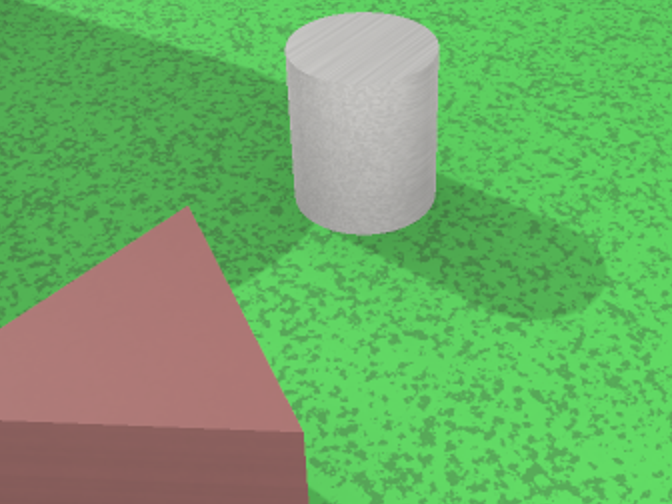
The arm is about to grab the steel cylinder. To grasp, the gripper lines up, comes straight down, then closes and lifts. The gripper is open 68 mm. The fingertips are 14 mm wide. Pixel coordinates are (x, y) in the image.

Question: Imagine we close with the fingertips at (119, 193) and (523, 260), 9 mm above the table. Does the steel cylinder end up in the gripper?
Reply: No.
